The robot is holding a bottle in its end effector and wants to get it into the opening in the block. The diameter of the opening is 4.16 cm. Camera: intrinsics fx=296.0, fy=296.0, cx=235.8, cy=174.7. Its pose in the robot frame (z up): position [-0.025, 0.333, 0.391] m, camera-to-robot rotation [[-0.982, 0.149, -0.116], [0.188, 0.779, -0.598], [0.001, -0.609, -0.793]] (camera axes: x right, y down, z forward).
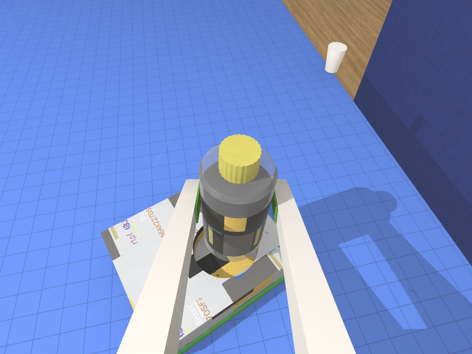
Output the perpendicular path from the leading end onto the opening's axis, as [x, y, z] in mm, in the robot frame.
[5.2, 3.1, 0.0]
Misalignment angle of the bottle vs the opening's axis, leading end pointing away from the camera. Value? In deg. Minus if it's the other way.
0.9
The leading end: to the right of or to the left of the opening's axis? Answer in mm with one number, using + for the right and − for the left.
4.7
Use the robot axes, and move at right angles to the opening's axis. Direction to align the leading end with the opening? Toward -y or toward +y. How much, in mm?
3.1 mm +y
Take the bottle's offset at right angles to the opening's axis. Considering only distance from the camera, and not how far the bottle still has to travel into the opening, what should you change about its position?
Move it closer to the camera
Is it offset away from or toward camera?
Away
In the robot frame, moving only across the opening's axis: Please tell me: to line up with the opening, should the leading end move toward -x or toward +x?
+x
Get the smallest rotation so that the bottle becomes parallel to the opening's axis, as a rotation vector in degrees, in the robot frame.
[1, 3, 0]
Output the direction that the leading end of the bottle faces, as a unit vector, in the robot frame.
[0.04, -0.02, -1.00]
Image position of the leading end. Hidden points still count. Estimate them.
[232, 235]
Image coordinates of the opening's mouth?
[225, 245]
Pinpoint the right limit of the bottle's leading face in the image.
[257, 234]
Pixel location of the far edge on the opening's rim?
[224, 216]
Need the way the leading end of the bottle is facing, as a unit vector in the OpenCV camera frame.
[-0.05, 0.60, 0.80]
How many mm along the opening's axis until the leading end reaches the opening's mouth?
5.5 mm
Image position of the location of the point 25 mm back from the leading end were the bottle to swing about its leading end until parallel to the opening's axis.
[232, 215]
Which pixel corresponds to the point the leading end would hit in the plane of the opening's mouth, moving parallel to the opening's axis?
[232, 239]
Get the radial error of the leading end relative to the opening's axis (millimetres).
6.0
